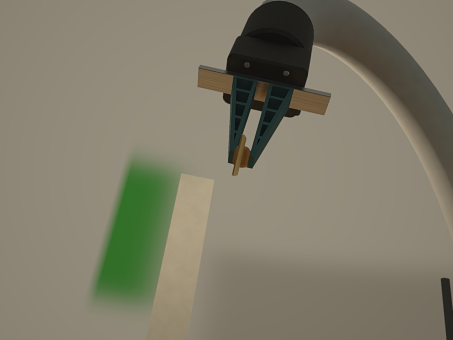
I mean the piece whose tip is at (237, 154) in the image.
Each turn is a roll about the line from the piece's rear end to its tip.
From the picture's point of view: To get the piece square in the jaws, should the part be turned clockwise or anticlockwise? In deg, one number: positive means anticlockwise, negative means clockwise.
0
